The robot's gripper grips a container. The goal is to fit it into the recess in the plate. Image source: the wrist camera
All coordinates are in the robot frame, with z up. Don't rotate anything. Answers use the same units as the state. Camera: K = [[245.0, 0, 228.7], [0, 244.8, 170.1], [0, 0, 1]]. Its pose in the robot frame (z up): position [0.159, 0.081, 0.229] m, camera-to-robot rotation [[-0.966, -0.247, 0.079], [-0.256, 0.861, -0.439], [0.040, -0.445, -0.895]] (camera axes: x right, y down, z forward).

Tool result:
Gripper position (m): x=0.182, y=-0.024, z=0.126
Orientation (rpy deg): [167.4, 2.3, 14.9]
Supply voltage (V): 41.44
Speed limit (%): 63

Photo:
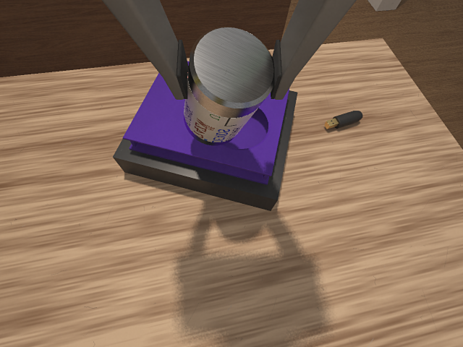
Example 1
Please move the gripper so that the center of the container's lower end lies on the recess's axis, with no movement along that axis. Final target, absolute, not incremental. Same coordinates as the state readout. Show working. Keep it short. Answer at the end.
Now at x=0.182, y=-0.024, z=0.126
Move by x=-0.017, y=-0.022, z=0.000
x: 0.182 - 0.017 = 0.165
y: -0.024 - 0.022 = -0.046
z: 0.126 + 0.000 = 0.126
So: x=0.165, y=-0.046, z=0.126
